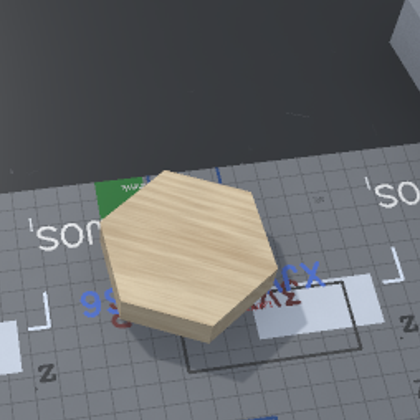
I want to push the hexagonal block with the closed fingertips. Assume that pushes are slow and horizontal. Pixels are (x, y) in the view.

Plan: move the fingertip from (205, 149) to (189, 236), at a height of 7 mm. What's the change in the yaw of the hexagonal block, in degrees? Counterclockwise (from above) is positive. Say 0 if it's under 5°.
0
